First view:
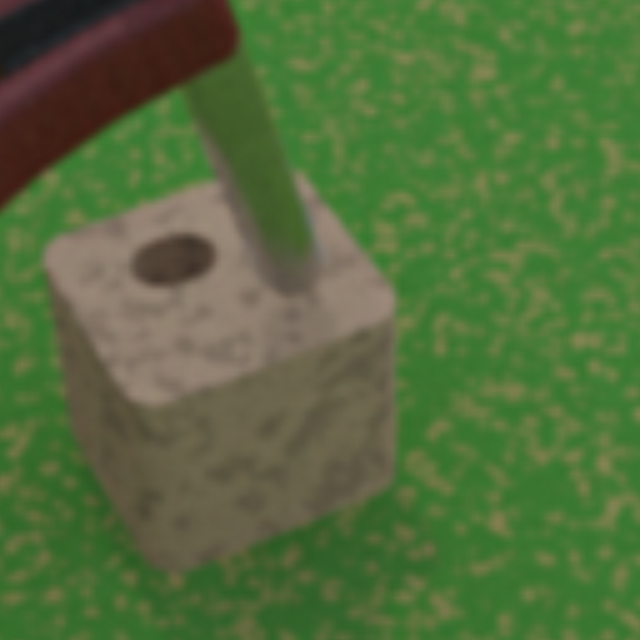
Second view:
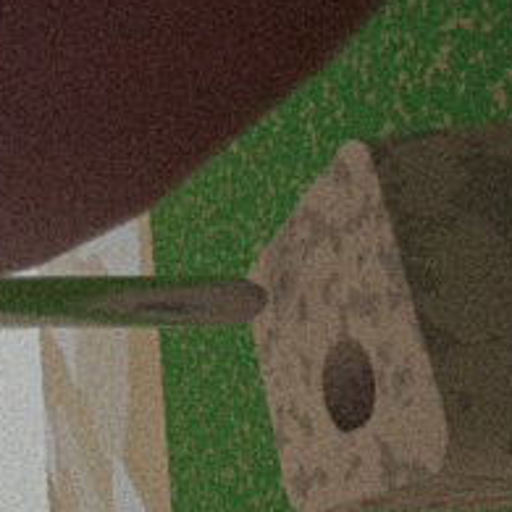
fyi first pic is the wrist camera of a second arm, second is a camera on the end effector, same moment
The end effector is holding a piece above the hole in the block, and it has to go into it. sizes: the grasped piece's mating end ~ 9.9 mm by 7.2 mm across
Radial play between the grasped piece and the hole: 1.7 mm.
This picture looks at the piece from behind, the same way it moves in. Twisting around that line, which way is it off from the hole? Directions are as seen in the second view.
Clockwise.
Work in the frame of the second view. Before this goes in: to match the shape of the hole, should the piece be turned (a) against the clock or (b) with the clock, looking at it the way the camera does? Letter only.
a
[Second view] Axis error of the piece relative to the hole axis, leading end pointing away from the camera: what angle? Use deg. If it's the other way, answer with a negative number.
13
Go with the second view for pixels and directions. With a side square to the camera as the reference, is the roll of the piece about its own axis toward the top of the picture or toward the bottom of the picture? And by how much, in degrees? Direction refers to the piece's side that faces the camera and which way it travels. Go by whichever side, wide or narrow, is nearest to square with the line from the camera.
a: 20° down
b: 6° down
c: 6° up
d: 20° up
c
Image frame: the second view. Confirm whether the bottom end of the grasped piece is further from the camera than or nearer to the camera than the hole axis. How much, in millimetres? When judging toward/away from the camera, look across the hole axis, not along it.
further, 17 mm
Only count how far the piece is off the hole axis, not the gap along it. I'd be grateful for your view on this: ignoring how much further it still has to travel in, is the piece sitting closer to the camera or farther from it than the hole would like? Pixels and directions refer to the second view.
farther
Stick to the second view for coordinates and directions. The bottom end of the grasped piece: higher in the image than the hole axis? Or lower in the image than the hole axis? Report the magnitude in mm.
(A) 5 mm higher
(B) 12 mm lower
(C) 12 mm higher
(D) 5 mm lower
C
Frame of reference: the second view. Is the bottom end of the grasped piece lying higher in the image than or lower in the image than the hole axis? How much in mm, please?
higher, 12 mm
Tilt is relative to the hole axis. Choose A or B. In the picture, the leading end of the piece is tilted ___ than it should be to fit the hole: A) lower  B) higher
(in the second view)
A
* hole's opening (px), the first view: (173, 260)
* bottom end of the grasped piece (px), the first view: (298, 284)
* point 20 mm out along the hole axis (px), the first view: (162, 155)
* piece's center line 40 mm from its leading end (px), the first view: (219, 86)
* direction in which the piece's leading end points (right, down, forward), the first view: [0.26, 0.63, 0.73]
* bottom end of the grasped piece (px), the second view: (254, 301)
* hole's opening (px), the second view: (346, 385)
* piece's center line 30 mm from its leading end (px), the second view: (43, 302)
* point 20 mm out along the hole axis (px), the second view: (164, 396)
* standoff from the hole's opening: 3 mm
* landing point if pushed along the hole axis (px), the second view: (281, 298)
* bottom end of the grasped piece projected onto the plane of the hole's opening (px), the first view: (299, 301)
